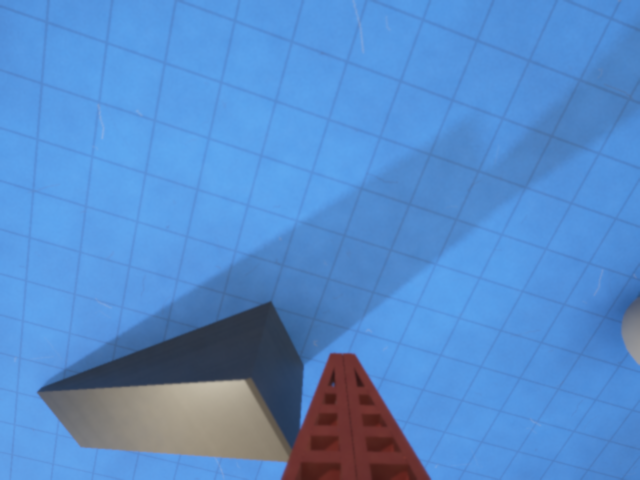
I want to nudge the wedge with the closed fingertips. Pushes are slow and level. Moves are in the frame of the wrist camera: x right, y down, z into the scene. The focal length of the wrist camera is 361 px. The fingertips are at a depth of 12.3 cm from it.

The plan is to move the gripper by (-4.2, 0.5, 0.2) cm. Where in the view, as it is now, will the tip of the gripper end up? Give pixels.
(219, 372)

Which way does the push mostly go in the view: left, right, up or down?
left

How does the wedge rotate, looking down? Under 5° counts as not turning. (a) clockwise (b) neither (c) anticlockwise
c

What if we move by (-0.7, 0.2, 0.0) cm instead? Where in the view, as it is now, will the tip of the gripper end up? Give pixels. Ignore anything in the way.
(320, 364)

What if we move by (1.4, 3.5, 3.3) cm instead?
(369, 414)

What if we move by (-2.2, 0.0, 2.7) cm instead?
(284, 337)
